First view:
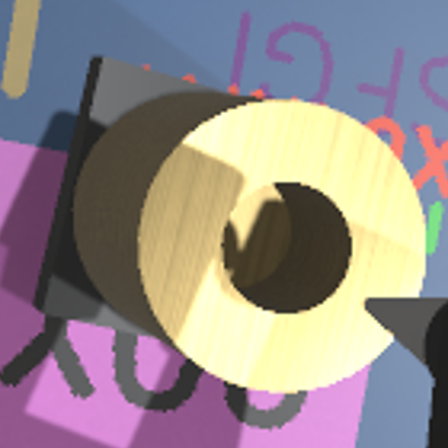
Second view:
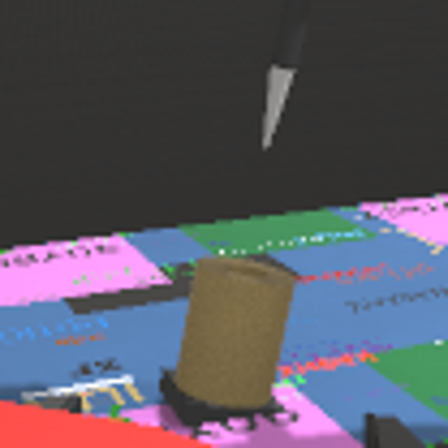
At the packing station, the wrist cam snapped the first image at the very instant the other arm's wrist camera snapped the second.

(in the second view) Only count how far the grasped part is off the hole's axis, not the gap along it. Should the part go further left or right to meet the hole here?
right
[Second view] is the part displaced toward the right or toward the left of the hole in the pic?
toward the left
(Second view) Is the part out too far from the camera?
No
